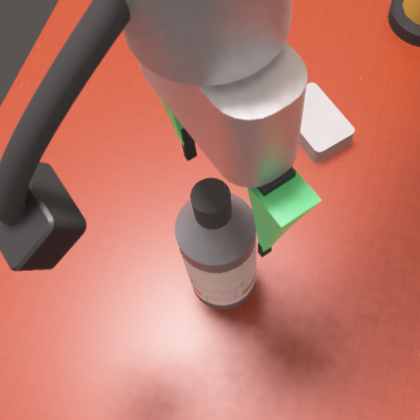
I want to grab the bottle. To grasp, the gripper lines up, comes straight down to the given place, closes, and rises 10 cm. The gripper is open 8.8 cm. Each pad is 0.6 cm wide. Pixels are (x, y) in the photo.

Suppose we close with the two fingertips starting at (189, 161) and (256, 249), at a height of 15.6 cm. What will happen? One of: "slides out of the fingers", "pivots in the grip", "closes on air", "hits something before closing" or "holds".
holds
